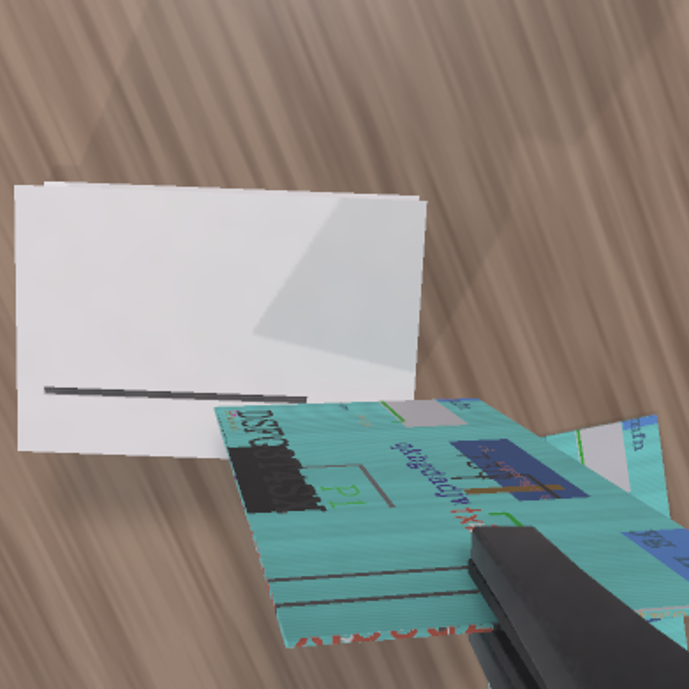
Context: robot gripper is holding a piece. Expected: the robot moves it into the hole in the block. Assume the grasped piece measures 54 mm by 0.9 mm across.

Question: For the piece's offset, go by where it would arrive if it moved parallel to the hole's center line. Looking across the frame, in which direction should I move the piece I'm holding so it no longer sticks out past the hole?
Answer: To the left.
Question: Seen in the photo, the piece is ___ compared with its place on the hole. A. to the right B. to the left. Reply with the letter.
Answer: A
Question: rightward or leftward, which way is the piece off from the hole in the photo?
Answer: rightward
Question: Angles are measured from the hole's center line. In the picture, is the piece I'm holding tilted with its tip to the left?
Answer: Yes
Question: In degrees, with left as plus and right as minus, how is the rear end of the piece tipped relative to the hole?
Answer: -9°
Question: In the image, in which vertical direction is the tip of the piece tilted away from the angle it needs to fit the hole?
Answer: Up
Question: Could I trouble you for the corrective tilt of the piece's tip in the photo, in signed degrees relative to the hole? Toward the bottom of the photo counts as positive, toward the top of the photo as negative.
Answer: +5°
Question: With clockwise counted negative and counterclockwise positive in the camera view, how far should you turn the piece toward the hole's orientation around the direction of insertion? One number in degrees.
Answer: -2°
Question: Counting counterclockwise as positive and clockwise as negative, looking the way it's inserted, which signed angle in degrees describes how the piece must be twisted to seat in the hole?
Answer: -2°
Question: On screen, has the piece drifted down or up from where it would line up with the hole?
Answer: Down
